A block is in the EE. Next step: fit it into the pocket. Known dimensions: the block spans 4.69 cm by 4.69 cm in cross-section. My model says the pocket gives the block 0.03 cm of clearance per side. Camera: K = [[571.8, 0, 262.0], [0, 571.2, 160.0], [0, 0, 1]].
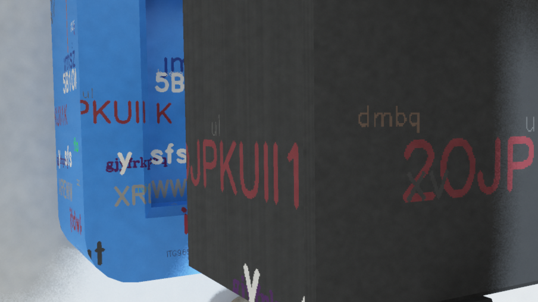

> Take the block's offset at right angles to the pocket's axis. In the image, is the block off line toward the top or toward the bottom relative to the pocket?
Toward the bottom

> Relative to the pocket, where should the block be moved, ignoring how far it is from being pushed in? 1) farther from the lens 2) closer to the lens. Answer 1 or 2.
1

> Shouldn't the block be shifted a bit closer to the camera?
No
